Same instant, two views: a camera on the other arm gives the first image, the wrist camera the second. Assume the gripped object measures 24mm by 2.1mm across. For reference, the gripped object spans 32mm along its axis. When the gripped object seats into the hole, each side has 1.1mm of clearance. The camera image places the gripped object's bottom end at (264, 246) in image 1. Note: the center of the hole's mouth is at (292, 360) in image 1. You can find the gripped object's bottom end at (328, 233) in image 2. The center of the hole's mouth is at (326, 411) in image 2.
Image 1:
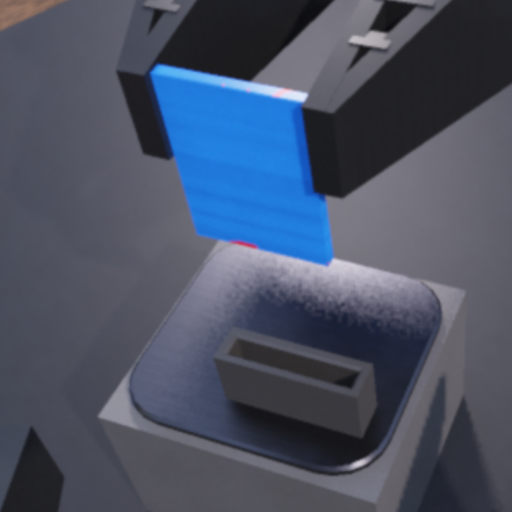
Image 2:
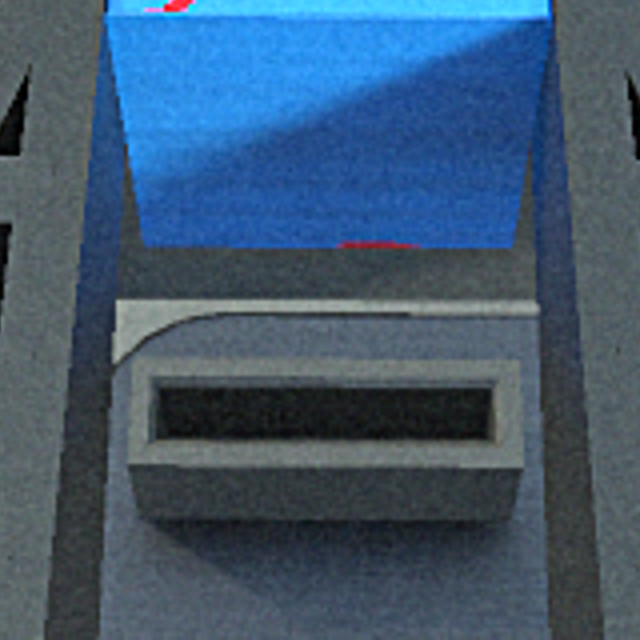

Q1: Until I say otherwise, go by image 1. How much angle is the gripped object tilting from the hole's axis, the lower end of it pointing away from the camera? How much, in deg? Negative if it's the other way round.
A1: 0

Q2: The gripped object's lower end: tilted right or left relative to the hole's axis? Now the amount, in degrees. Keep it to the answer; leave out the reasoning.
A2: 0°

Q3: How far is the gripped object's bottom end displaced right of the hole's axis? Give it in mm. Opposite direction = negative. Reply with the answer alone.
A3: -0.6

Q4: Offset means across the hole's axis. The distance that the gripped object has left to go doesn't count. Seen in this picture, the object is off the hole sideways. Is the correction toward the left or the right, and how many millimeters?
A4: Toward the right, 0.6 mm

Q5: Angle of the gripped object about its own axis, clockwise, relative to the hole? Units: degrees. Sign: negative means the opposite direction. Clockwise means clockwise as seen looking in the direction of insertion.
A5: 0

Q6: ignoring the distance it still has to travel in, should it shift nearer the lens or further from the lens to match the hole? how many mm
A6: further from the lens, 0.8 mm

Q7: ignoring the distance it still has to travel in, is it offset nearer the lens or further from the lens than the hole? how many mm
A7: nearer the lens, 0.8 mm

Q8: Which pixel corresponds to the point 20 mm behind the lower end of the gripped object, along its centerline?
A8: (244, 151)

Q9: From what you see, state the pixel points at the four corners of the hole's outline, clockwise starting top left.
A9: (236, 336), (359, 369), (350, 386), (227, 352)

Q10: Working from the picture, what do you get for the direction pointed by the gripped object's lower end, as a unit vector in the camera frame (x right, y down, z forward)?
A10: [0.04, 0.64, 0.77]

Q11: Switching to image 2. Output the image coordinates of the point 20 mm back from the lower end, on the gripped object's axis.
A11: (328, 97)

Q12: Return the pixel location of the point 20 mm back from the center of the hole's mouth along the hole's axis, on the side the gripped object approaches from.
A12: (326, 316)

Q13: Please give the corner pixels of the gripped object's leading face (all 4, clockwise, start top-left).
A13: (146, 217), (510, 219), (511, 250), (144, 247)

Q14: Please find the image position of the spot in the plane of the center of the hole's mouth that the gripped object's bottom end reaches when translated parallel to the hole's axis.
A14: (326, 398)

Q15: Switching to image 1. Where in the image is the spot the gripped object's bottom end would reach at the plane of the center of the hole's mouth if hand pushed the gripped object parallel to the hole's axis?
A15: (289, 364)
